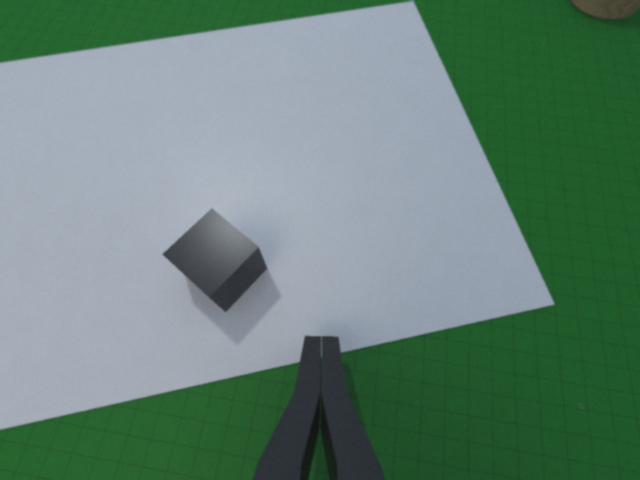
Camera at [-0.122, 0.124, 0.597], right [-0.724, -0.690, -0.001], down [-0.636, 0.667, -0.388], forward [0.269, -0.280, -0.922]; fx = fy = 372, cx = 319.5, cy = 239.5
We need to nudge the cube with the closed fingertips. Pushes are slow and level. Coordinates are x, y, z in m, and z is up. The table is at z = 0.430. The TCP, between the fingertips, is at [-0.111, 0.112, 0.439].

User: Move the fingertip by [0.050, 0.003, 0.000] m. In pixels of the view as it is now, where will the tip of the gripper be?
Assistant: [235, 276]

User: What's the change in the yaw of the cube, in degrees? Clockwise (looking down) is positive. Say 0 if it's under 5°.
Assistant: 0

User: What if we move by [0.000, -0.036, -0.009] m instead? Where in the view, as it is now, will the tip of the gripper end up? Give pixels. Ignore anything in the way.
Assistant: [375, 295]

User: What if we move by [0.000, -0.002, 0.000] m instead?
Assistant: [324, 348]

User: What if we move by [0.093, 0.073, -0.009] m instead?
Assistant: [55, 329]
